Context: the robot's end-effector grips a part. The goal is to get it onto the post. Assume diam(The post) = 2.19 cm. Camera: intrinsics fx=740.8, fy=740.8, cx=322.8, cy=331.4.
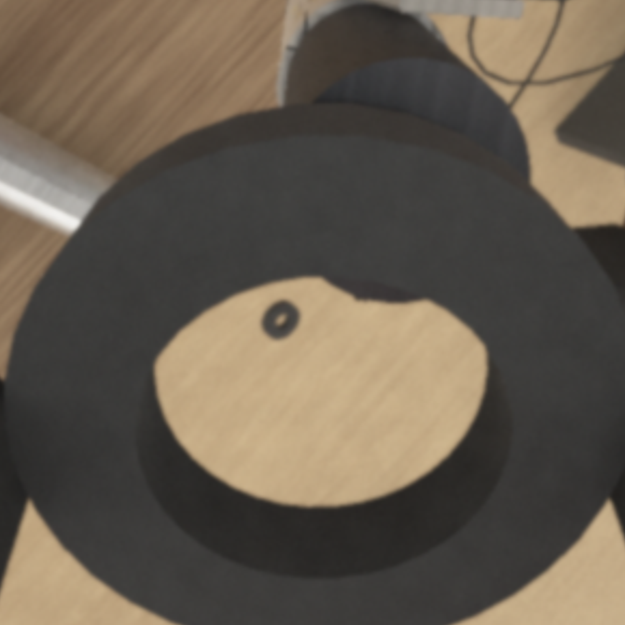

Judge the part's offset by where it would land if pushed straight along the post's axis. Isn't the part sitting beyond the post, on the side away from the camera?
Yes

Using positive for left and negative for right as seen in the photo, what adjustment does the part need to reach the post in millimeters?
-10.2 mm
